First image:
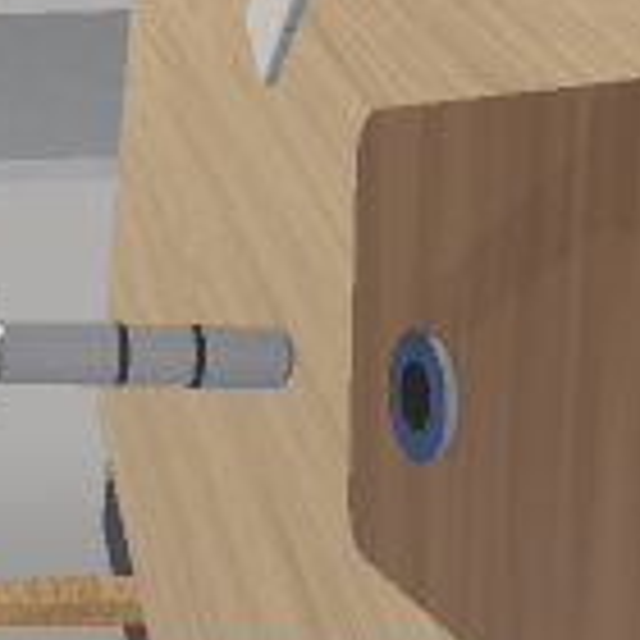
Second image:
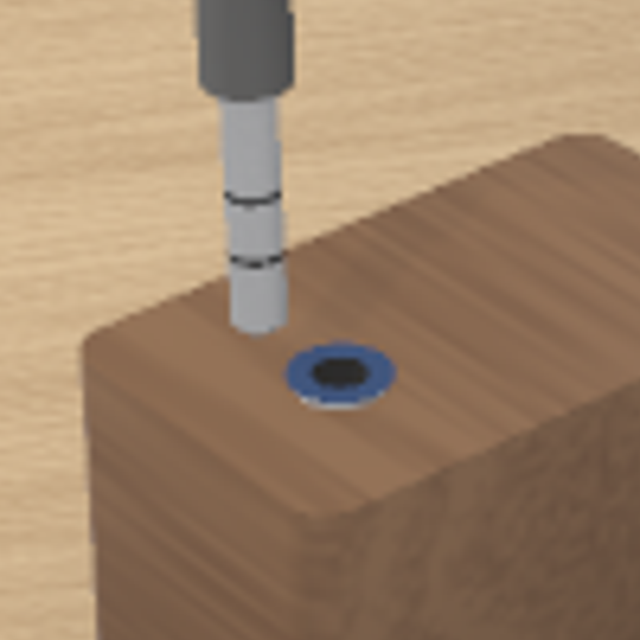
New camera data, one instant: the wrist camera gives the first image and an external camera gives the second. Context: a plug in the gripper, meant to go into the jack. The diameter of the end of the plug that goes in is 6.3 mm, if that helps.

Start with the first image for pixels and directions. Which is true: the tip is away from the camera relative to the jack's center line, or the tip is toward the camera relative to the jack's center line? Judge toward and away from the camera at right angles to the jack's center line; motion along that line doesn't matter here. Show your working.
The first image: tip at (287, 358), jack at (415, 396)
The second image: tip at (259, 325), jack at (340, 373)
Let g be the gap along the axis, d the offset away from the first image's camera, and s the offset downward in the first image
s ≈ -4.0 mm
In the first image it looks 11.6 mm out along the axis: 0.92 g + 0.38 d + 0.01 s = 11.6
In the second image it looks 5.5 mm out along the axis: 0.84 g - 0.4 d - 0.36 s = 5.5
Solving: g = 9.0 mm, d = 8.8 mm
Answer: Away

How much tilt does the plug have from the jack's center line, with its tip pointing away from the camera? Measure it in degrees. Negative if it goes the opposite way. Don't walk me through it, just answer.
1

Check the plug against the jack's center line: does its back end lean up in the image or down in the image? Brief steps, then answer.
Tip at (287, 358)
20 mm back along its center line: (88, 354)
If it were straight, that would be at (87, 362)
The difference has a component of 8.6 px up in the image
At about 9.84 px/mm, that's 8.6 / 9.84 = 0.9 mm
Its back end leans asin(0.9 / 20) = 3° that way, so its tip points down in the image
Answer: Up
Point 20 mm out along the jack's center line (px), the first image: (198, 401)
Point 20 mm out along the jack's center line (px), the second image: (336, 219)
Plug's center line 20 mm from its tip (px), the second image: (251, 164)
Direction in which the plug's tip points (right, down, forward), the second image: [0.05, 0.83, 0.55]
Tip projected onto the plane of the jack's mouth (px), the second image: (262, 393)
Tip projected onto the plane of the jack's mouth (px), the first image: (376, 355)

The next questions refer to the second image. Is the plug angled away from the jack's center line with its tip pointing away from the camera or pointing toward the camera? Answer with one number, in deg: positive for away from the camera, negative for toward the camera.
-3

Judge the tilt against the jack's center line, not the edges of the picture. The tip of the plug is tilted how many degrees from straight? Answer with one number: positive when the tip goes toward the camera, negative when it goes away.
+3°
